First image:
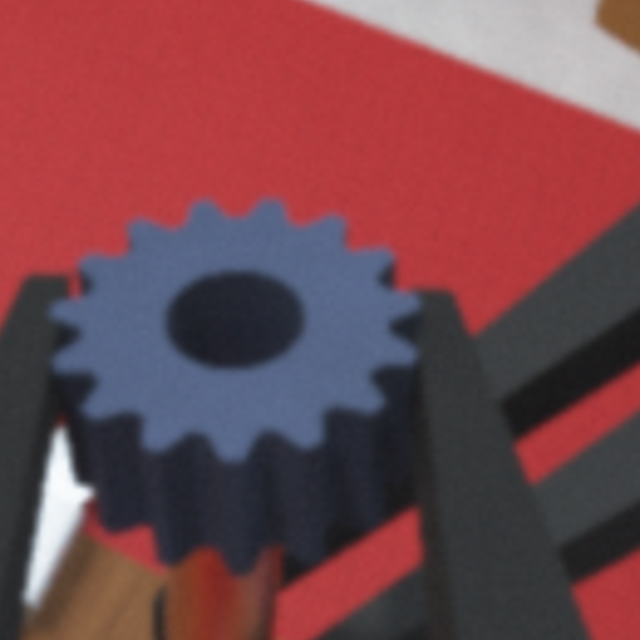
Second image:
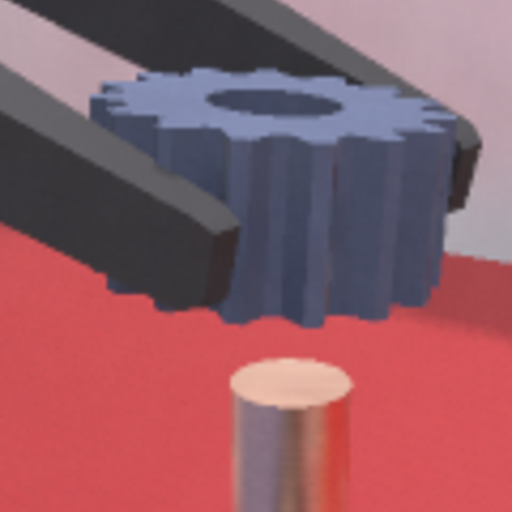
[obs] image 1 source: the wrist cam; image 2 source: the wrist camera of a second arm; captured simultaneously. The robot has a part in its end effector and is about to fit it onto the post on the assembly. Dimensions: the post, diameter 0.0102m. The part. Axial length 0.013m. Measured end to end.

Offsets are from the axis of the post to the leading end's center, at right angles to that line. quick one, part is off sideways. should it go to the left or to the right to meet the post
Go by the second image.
to the right
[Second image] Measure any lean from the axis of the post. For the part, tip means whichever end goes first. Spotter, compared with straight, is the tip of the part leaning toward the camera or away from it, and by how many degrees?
Toward the camera, 3°
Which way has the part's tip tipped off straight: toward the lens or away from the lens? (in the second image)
Toward the lens, by 3°.
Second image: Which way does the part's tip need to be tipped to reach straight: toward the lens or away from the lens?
Away from the lens, by 3°.
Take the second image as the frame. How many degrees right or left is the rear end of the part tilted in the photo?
3° right.
